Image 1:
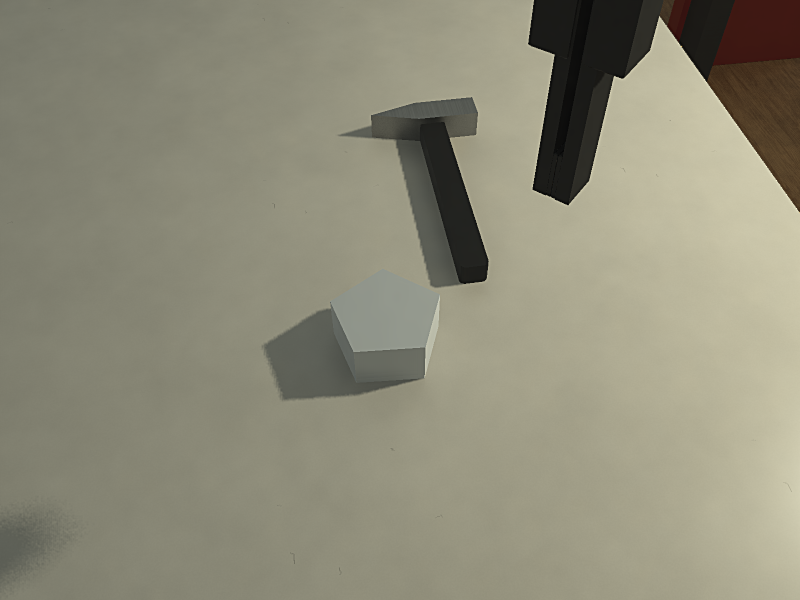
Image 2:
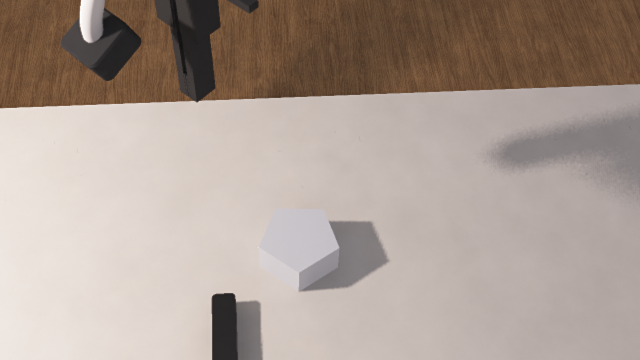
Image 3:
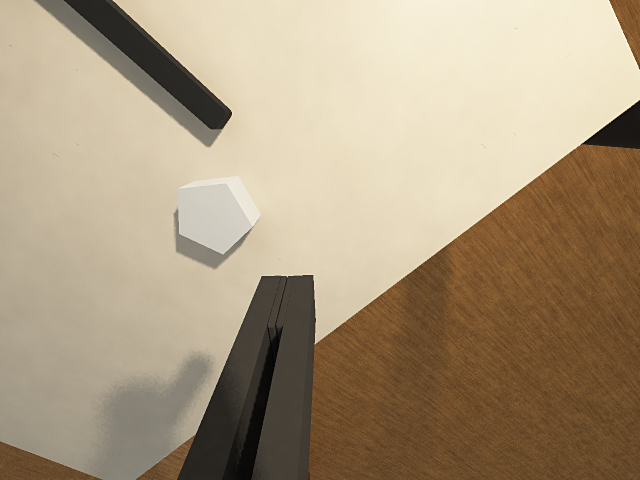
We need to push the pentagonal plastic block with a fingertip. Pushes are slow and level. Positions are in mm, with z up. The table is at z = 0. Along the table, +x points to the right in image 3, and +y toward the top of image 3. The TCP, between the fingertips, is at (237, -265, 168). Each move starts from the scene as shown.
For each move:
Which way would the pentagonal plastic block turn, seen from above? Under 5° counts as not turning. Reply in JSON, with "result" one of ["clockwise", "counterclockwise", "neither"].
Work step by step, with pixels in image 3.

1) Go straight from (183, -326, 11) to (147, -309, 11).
Center of mass: (218, 212)
Path: (260, 249) to (223, 233)
Looking along the push, its line passes 22 mm left of the center of mass.
Pushing on the left turns it clockwise.
Answer: {"result": "clockwise"}

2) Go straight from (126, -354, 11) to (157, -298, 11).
Center of mass: (218, 212)
Path: (211, 271) to (232, 223)
Looking along the push, its line passes 14 mm right of the center of mass.
Pushing on the right turns it counterclockwise.
Answer: {"result": "counterclockwise"}
